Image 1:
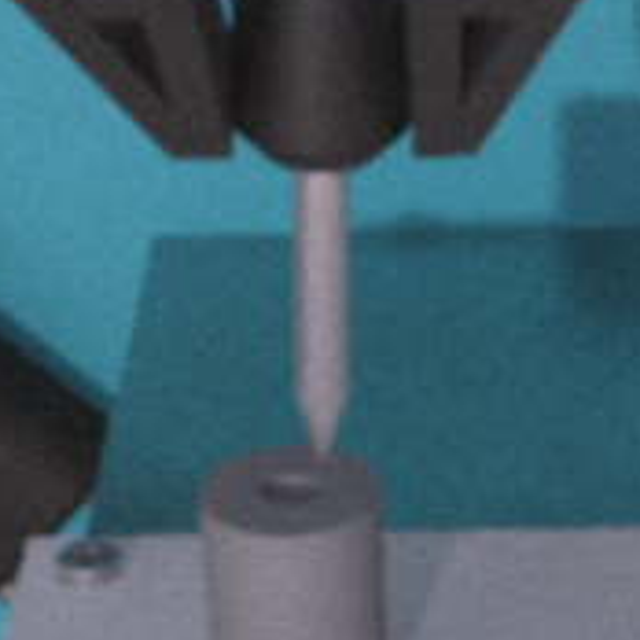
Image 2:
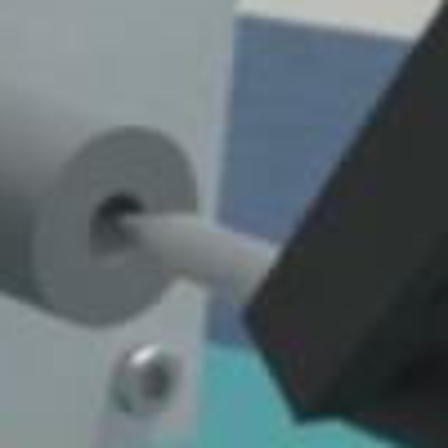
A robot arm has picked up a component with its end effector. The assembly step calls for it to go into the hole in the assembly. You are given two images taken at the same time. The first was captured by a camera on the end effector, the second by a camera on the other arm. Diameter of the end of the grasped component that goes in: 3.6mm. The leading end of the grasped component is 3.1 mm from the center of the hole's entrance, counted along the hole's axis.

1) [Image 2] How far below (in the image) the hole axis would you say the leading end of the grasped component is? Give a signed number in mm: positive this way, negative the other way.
-0.5
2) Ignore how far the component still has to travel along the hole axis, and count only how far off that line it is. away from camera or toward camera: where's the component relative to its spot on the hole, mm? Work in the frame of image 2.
toward camera, 2.7 mm
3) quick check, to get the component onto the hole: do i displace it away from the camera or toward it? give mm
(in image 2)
away from the camera, 2.7 mm
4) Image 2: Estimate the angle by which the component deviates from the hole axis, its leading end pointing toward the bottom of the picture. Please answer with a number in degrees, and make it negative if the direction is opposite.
-1.0
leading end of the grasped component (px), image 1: [321, 460]
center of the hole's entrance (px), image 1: [290, 489]
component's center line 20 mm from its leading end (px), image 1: [321, 184]
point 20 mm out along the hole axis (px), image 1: [275, 220]
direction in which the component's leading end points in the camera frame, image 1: [-0.02, 0.85, 0.53]
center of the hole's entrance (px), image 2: [117, 228]
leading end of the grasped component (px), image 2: [121, 220]
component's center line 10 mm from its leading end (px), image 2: [228, 264]
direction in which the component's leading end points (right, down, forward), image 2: [-0.46, -0.33, 0.83]
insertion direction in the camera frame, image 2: [-0.49, -0.32, 0.81]
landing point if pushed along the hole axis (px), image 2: [88, 208]
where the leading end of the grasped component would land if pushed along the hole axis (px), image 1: [323, 499]
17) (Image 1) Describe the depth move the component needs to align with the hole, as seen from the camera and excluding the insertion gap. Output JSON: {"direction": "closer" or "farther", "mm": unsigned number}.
{"direction": "farther", "mm": 1.6}
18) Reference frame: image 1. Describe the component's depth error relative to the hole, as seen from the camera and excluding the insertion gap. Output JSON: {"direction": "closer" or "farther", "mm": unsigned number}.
{"direction": "closer", "mm": 1.6}
